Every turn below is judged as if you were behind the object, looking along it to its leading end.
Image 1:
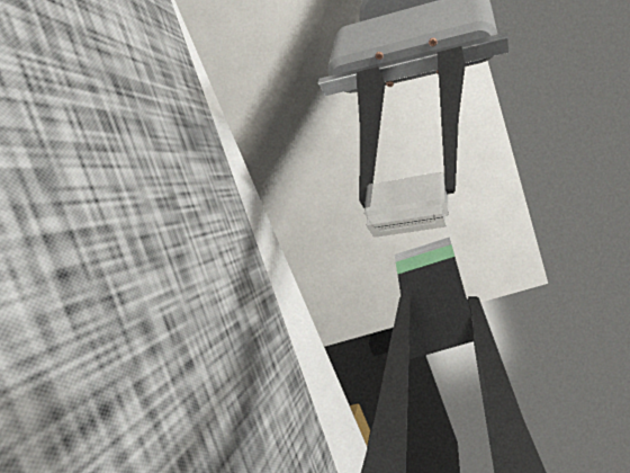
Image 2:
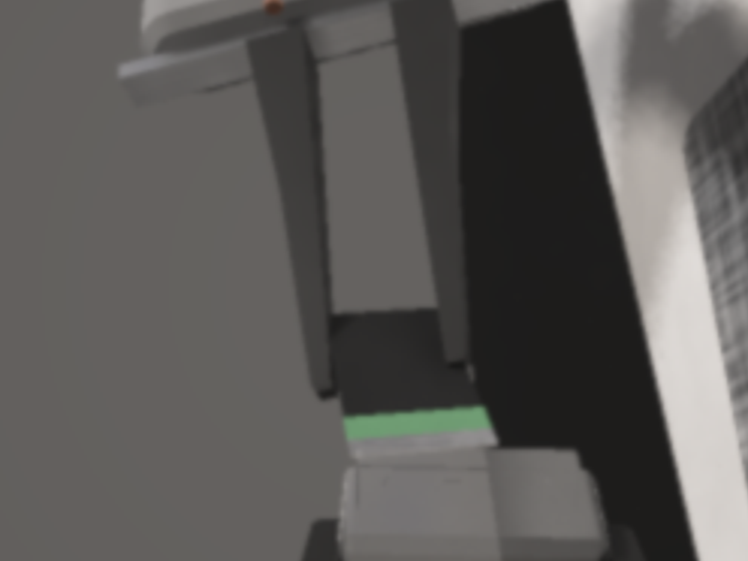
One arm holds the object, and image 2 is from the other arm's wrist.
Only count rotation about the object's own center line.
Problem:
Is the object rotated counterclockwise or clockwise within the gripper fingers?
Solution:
Counterclockwise

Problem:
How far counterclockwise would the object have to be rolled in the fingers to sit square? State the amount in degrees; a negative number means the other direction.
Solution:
-17
